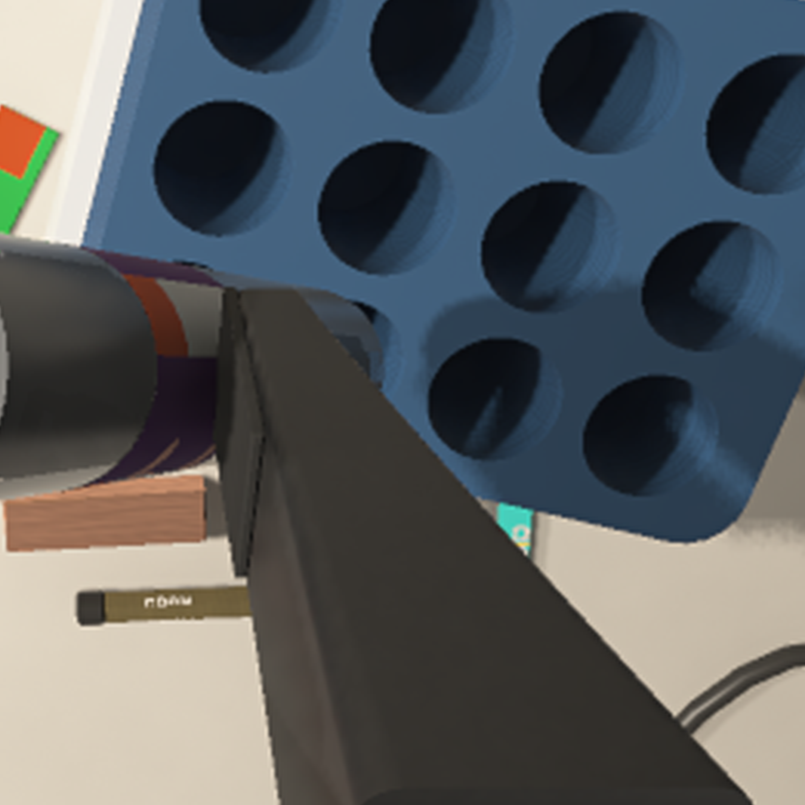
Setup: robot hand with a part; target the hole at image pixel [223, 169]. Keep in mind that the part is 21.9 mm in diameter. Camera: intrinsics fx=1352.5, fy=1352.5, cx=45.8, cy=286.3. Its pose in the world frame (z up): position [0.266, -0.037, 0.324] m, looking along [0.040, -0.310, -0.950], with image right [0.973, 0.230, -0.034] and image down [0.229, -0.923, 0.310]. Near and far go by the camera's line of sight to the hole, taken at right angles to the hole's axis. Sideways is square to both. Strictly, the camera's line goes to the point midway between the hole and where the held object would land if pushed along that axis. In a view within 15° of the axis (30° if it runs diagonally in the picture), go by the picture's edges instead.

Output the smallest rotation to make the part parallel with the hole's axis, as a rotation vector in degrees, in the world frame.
[13, 31, 0]
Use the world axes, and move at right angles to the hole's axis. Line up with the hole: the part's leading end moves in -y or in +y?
+y
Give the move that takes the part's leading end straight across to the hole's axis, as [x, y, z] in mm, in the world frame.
[-10.3, 13.0, 0.0]
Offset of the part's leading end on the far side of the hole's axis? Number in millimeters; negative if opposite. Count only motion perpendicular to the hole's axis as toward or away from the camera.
16.5
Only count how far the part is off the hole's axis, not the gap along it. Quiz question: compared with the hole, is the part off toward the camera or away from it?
Away from it
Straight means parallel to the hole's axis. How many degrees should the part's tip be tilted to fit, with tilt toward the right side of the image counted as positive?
-16°
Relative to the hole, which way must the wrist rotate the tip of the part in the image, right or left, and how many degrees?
Left, 16 degrees
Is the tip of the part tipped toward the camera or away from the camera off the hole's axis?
Away
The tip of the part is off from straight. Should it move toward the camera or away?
toward
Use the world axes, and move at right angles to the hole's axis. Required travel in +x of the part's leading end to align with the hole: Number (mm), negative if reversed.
-10.3
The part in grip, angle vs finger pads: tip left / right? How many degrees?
Right, 28 degrees
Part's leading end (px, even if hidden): (306, 367)
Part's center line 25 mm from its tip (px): (242, 367)
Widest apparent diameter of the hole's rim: 142 px
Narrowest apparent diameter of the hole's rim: 135 px
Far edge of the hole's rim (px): (248, 231)
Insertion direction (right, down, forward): [0.03, -0.31, 0.95]
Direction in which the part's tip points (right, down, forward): [0.48, 0.05, 0.88]
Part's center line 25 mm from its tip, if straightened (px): (337, 444)
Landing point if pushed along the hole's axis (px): (260, 253)
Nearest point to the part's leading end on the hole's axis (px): (260, 262)
